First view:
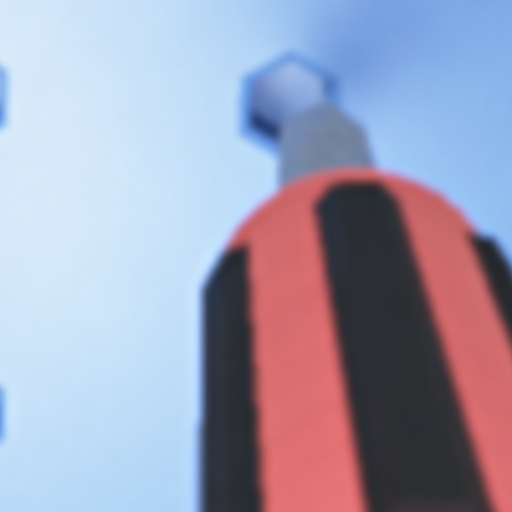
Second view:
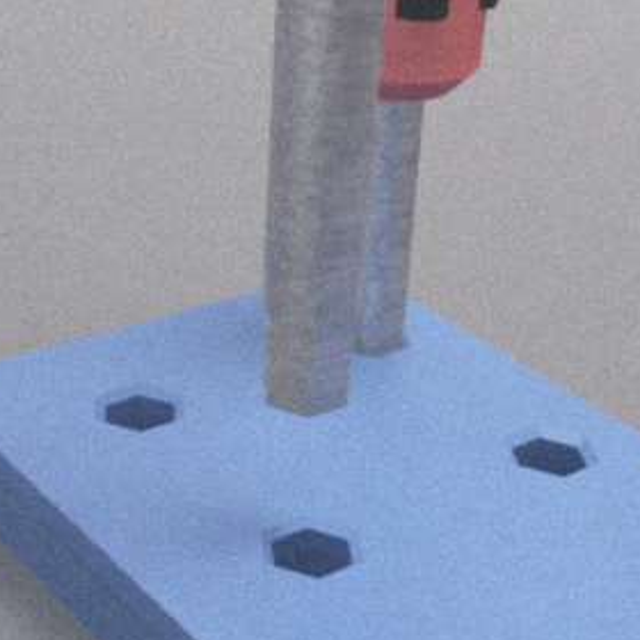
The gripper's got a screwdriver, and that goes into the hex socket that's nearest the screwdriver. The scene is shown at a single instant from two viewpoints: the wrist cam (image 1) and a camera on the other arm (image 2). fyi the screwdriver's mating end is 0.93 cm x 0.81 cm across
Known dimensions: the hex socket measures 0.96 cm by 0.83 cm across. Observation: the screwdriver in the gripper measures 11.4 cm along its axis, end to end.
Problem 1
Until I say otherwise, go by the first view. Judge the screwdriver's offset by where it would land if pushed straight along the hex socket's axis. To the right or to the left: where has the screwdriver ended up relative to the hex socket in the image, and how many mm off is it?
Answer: To the right, 2.5 mm
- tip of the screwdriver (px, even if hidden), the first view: (320, 145)
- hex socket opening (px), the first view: (288, 107)
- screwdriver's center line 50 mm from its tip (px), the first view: (355, 317)
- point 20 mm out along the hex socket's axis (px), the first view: (296, 151)
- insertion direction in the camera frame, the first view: [0.05, -0.33, 0.94]
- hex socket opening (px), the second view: (312, 545)
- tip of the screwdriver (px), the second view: (304, 398)
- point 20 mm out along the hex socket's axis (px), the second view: (320, 377)
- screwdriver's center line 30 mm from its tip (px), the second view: (324, 92)
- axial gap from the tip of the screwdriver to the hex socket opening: 16.4 mm
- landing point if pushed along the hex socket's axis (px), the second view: (298, 533)
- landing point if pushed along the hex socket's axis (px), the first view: (313, 109)
